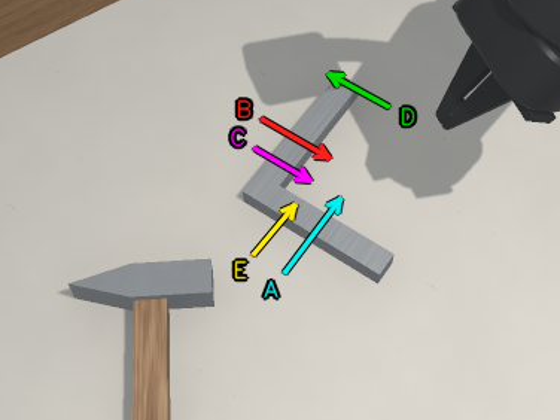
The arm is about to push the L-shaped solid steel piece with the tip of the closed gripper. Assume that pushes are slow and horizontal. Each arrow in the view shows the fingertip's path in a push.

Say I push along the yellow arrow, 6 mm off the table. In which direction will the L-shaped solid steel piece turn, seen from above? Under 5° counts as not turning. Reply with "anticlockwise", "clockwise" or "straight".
straight
